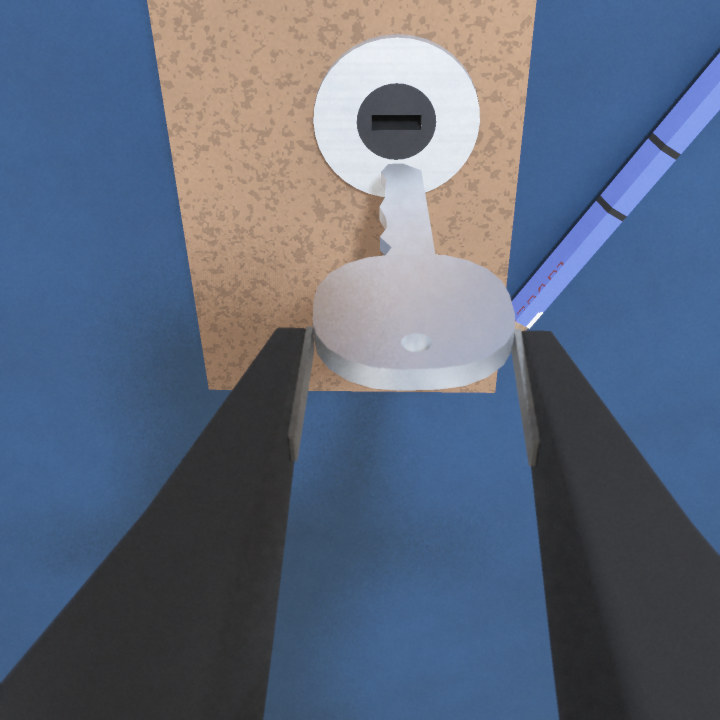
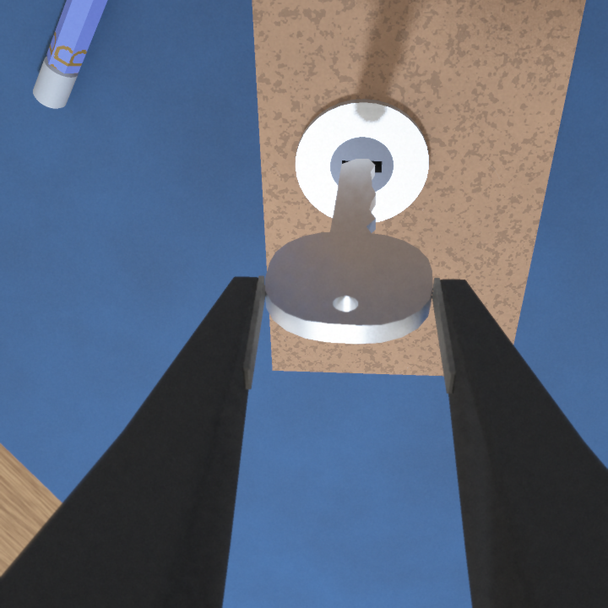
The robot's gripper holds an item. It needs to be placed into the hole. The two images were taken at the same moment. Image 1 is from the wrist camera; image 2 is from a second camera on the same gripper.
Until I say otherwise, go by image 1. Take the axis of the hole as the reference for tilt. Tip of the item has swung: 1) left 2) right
1

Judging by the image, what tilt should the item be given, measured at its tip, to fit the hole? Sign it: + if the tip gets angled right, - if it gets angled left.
3°

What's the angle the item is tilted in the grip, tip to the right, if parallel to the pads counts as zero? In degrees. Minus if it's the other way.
-4

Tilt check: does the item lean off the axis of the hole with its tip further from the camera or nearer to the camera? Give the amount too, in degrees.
nearer, 1 deg

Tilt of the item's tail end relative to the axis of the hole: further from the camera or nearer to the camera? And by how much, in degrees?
further, 1 deg

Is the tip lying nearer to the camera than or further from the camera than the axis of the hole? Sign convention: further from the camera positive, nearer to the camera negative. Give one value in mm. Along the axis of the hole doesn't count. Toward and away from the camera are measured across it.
5.2
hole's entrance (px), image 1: [396, 122]
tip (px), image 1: [395, 170]
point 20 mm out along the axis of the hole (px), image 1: [396, 169]
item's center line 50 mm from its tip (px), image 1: [414, 335]
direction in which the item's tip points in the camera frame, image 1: [-0.02, -0.62, 0.78]
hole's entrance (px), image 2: [361, 166]
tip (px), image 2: [362, 164]
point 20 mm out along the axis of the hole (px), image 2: [361, 209]
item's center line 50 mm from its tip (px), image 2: [347, 297]
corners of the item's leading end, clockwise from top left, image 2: [356, 158], [369, 158], [368, 169], [356, 169]
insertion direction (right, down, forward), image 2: [0.06, -0.60, 0.80]
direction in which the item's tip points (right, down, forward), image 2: [0.12, -0.59, 0.80]
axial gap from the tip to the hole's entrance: 9.2 mm
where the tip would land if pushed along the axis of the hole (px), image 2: [362, 145]
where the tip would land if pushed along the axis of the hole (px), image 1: [395, 148]

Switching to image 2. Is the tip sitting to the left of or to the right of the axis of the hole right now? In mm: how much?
right, 0.2 mm
